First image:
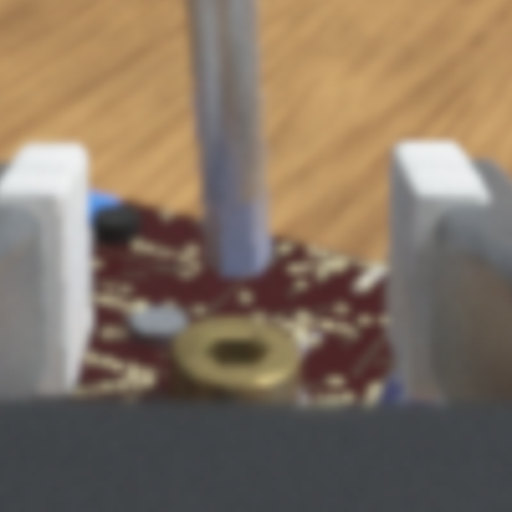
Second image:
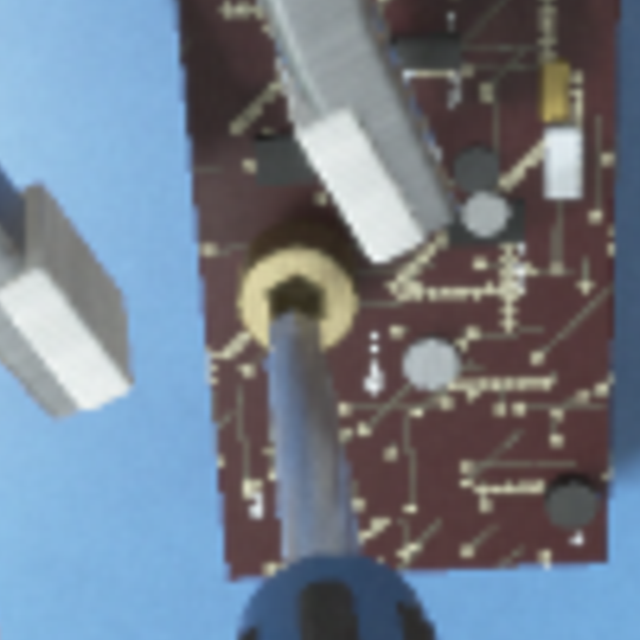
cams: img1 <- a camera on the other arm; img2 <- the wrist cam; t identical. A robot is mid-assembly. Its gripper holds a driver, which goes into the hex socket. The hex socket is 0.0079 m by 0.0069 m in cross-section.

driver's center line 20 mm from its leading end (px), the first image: [228, 108]
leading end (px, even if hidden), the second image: [294, 337]
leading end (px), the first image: [238, 263]
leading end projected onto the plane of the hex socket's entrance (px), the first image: [234, 351]
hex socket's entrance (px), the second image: [297, 303]
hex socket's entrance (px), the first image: [235, 348]
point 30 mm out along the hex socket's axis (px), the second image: [294, 409]
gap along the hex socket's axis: 12.0 mm
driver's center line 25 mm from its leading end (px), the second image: [303, 407]
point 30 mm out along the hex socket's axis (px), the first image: [248, 116]
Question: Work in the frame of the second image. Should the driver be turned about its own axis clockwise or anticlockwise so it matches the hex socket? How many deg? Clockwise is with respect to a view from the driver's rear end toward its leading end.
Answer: Hard to tell from this view: probably between 6 deg clockwise and 23 deg anticlockwise. I'd look again from closer, or from another side.
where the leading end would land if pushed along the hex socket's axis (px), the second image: [296, 298]
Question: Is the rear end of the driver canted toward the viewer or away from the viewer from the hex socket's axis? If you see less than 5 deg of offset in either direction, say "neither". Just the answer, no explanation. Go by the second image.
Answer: toward
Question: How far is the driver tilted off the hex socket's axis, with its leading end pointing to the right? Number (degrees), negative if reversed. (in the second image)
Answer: -3
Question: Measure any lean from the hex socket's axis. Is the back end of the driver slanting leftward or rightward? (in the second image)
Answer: It slants rightward.
